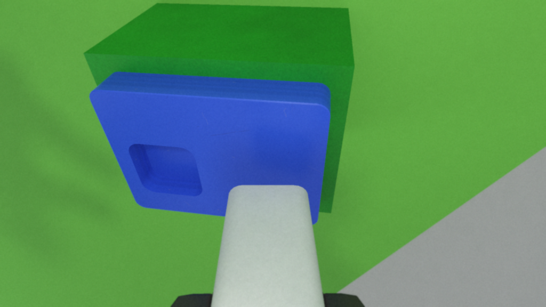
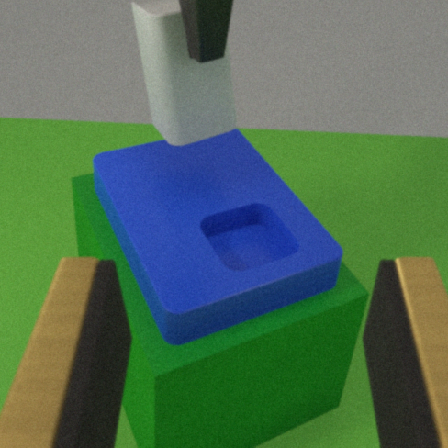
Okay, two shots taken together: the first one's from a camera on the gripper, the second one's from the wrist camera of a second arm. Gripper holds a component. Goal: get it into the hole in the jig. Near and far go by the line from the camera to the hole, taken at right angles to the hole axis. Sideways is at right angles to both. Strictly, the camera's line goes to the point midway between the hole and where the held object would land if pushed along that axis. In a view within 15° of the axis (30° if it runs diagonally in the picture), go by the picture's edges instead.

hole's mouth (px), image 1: (166, 171)
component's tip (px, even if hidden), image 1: (268, 213)
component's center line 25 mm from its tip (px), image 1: (267, 293)
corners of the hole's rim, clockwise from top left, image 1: (124, 142), (192, 148), (204, 197), (144, 191)
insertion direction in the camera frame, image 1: [0.15, -0.64, 0.75]
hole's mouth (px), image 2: (249, 234)
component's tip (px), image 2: (194, 124)
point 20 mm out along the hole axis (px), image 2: (255, 176)
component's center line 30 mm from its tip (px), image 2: (181, 31)
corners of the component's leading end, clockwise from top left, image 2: (151, 121), (212, 104), (239, 128), (174, 148)
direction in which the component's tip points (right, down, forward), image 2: [0.09, 0.89, 0.44]
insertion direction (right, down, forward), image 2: [-0.08, 0.85, 0.52]
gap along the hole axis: 13.8 mm
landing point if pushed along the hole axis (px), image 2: (193, 161)
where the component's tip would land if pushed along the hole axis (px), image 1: (275, 179)
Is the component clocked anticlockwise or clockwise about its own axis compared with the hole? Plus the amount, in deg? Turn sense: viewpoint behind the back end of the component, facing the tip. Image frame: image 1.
clockwise, 1°
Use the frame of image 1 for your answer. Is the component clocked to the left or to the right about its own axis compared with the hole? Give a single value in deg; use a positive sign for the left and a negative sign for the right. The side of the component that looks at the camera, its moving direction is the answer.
-1
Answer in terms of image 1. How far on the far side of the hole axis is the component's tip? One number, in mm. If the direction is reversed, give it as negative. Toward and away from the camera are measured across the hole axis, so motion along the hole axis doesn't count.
-14.8
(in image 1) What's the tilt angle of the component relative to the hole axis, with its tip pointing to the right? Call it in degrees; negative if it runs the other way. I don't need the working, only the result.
-6
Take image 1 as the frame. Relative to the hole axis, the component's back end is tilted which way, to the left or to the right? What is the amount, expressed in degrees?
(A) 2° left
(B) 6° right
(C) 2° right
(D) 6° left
B
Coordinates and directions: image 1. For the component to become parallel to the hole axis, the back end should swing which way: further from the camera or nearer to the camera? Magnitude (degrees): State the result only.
further, 9°
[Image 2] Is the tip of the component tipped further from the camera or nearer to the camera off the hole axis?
nearer
